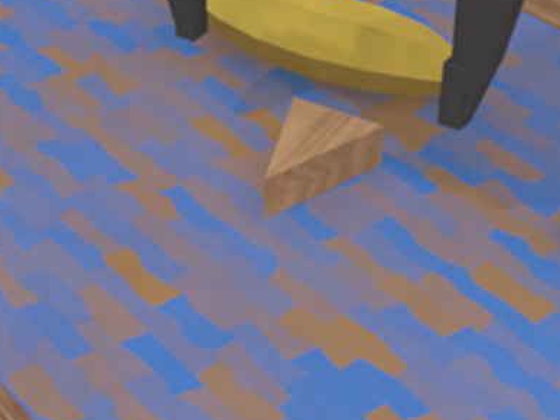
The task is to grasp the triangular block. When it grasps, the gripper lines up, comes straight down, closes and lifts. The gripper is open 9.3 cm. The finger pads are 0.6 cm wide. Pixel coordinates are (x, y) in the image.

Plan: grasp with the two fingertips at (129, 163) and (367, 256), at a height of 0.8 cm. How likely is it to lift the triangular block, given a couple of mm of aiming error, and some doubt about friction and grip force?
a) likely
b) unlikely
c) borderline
b
